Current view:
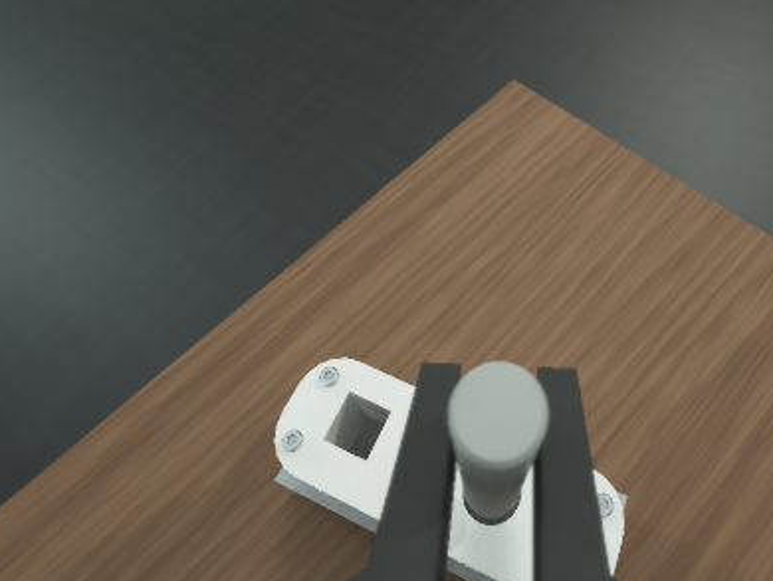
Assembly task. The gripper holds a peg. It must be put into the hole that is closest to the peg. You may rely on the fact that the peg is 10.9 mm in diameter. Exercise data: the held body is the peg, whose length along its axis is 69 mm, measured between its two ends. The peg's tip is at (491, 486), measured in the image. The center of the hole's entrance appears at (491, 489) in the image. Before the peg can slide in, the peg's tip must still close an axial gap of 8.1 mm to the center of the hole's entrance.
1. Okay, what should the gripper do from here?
It's lined up and straight, so guide it straight in.
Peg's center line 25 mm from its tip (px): (493, 468)
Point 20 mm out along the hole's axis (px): (492, 476)
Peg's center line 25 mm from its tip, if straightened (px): (492, 467)
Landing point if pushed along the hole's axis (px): (491, 491)
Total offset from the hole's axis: 0.3 mm
